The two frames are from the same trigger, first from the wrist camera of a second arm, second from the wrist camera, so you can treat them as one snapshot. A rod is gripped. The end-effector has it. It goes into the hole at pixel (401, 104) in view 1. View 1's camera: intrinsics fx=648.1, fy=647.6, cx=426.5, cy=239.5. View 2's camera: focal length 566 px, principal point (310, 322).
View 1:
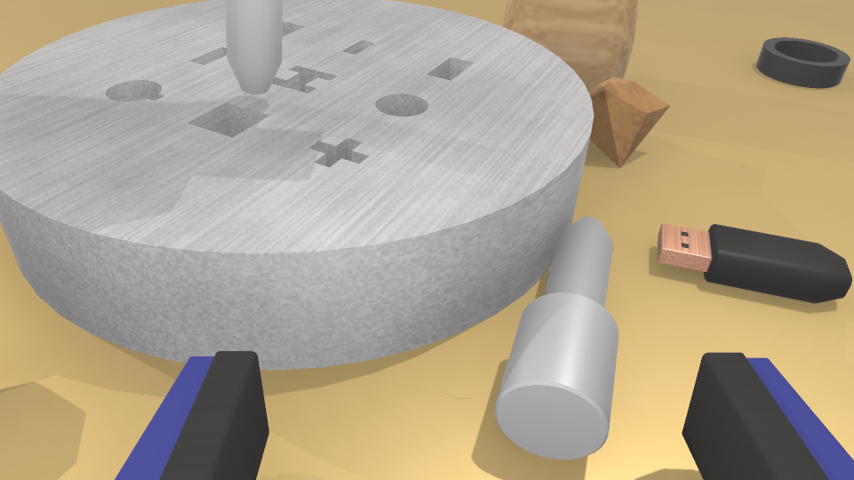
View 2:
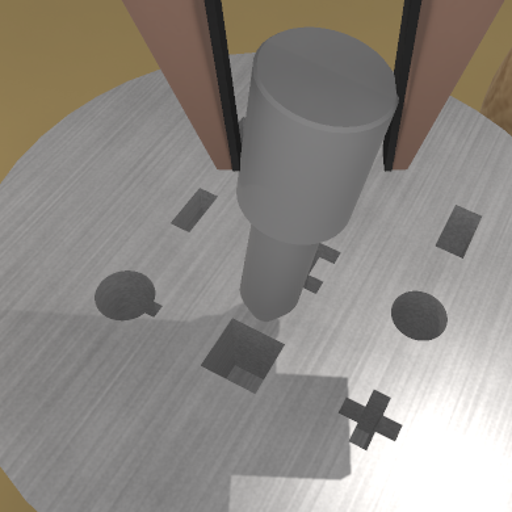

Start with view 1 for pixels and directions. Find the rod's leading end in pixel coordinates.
(254, 88)
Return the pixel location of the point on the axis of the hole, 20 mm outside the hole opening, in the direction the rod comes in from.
(403, 27)
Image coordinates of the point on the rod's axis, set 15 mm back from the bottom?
(254, 30)
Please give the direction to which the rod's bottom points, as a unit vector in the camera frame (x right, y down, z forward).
[-0.15, 0.79, 0.59]
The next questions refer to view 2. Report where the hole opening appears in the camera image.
(419, 315)
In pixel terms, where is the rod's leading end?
(265, 308)
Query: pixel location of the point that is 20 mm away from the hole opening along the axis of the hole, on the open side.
(444, 268)
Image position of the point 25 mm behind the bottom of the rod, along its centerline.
(282, 244)
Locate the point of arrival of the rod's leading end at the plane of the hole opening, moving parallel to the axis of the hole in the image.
(264, 316)
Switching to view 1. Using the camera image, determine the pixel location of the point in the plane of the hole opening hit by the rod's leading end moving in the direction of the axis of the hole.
(256, 102)
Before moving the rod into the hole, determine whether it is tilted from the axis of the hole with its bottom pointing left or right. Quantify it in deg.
left, 6°
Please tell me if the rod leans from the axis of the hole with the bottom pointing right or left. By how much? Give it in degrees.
left, 6°
